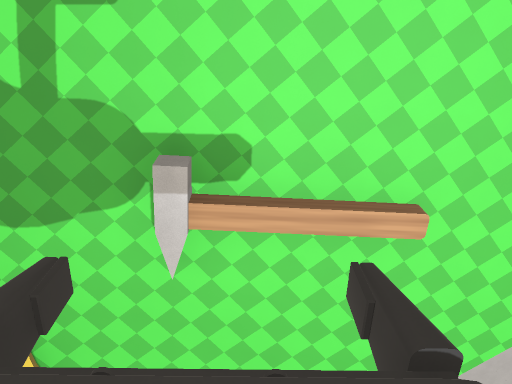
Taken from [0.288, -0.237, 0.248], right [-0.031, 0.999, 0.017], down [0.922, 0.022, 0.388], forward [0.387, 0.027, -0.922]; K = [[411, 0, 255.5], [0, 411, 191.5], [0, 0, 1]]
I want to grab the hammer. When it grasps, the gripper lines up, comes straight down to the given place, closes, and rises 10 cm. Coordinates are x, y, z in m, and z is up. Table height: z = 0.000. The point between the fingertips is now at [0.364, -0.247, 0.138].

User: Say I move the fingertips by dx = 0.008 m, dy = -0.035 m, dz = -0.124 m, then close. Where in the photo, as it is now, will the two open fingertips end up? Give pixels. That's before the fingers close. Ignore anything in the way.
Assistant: [96, 165] and [242, 168]

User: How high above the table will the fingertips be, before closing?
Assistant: 0.014 m

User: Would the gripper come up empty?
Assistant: No
